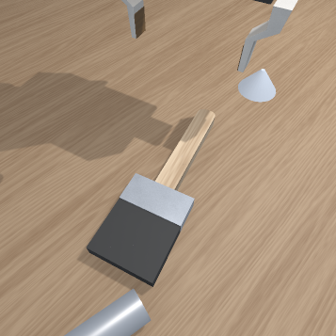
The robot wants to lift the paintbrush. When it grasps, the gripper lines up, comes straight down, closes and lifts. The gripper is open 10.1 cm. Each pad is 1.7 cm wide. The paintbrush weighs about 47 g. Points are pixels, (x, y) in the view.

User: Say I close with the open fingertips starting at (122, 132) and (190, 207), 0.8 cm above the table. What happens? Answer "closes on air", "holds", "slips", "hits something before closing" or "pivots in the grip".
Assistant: hits something before closing
